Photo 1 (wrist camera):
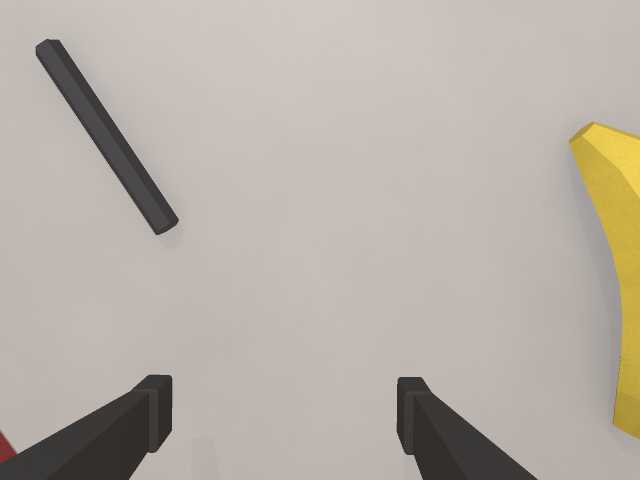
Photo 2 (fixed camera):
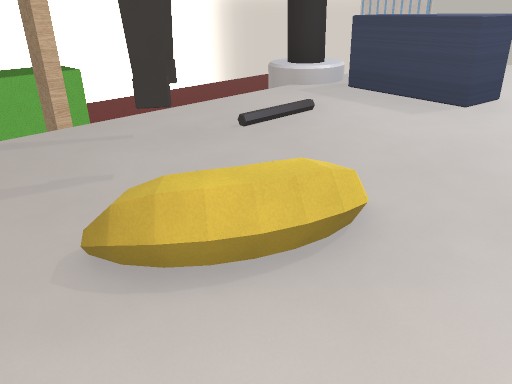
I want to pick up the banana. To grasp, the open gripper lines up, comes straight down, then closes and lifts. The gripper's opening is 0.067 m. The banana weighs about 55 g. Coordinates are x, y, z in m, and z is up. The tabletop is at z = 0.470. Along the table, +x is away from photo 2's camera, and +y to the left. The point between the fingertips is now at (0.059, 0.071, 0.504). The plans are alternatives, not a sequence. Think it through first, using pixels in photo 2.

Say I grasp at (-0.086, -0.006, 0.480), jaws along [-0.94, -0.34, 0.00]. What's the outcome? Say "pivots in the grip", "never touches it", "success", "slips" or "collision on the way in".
Open fingertips: (280, 213) and (393, 333)
Their height above the table: 0.010 m
Way in: a finger hits the banana at (256, 168).
Answer: collision on the way in

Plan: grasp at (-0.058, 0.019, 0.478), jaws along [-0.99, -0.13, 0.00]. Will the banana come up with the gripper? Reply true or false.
Open fingertips: (235, 187) and (255, 276)
Their height above the table: 0.008 m
Way in: clear.
The fingers overlap it by 0.020 m from their tips.
Width at the pads: 0.035 m
Once gripped, the pads press on it about 5° from head-on.
Weight: about 55 g
Center of mass: (243, 210), 0.004 m horizontally from the middle of where it's gripped
The pads can hold that.
Answer: true
